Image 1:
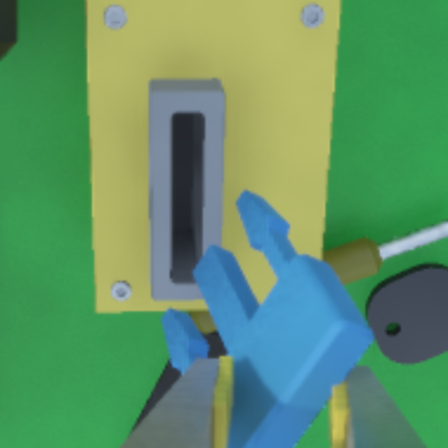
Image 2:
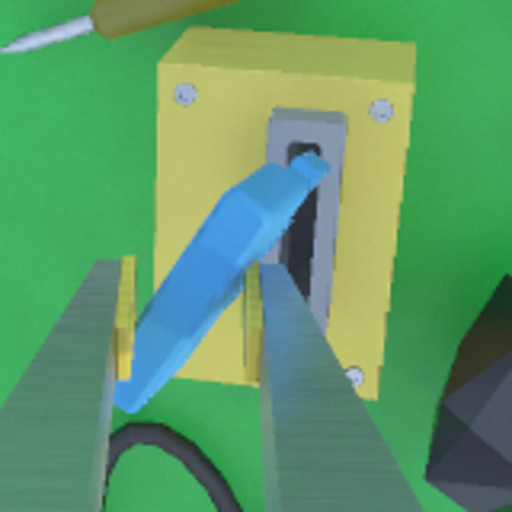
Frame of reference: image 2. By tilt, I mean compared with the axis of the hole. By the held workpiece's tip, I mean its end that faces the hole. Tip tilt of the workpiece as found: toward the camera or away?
As found, the tip is tilted 5° away from the camera.

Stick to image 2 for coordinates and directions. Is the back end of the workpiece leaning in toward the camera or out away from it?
toward

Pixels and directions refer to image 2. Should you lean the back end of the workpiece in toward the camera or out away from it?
away

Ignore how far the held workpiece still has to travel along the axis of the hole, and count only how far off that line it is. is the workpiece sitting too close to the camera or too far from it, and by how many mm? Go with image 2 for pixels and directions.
too close to the camera, 5.6 mm

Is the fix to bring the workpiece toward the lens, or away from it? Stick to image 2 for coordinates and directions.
Away from the lens, 5.6 mm.

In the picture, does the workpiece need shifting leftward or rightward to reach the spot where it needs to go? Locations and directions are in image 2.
It needs shifting rightward.

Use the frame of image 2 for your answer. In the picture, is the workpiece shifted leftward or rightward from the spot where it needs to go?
It's shifted leftward.

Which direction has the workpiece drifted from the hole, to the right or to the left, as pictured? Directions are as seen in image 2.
It has drifted to the left.

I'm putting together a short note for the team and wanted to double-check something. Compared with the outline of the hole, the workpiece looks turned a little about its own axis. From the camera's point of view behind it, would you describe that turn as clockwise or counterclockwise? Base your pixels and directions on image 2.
Clockwise

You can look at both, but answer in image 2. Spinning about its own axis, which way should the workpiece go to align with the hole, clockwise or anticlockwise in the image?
It should go anticlockwise.

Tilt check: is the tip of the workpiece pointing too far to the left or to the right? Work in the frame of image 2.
right

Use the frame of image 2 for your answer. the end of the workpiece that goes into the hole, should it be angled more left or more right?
left

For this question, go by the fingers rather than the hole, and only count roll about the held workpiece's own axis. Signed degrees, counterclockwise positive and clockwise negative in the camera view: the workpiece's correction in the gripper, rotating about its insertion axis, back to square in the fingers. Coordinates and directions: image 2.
32°
